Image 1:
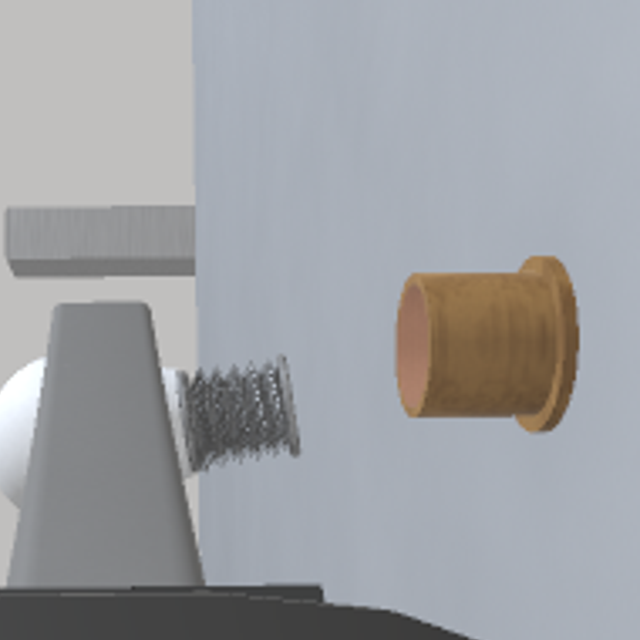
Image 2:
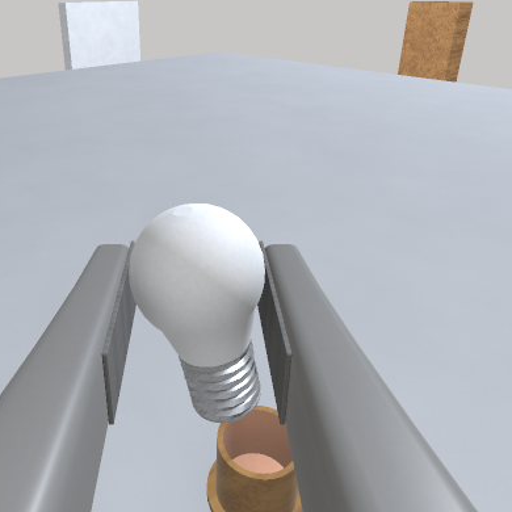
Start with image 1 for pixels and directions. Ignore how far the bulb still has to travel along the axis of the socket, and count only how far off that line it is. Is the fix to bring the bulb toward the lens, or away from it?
Toward the lens, 3 mm.
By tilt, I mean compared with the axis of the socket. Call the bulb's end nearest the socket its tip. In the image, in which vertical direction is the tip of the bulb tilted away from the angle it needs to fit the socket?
Up
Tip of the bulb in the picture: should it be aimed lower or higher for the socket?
lower
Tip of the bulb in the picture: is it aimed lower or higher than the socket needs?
higher
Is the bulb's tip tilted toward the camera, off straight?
Yes.
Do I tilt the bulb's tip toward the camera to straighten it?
No.
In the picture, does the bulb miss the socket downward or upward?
It misses downward in the picture.
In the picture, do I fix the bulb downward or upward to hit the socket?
Fix it upward in the picture.
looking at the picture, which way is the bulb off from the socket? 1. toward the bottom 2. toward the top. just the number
1
